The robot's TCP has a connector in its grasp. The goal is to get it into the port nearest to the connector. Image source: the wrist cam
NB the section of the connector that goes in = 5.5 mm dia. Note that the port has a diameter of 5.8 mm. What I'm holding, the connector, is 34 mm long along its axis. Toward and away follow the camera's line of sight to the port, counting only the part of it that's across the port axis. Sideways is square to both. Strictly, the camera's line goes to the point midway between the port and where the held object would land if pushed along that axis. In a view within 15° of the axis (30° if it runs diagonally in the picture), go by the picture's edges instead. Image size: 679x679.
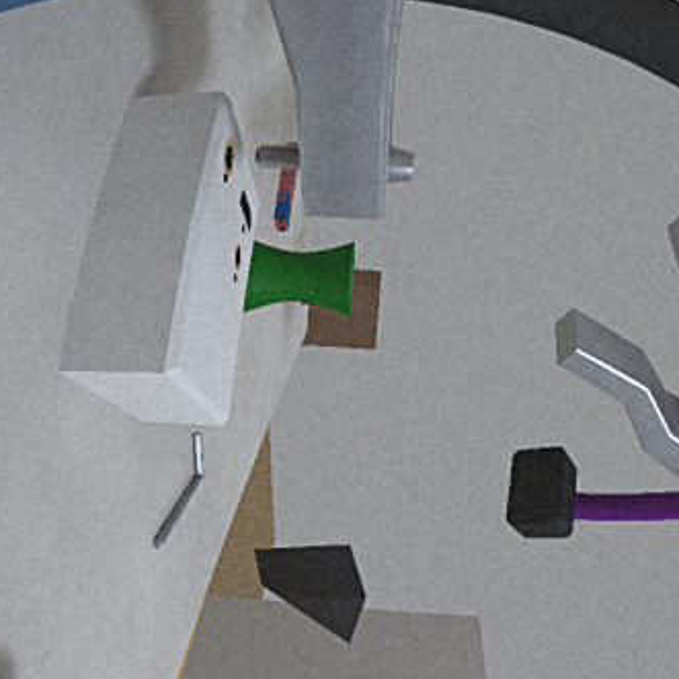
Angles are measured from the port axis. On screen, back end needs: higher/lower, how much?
Higher, 2°
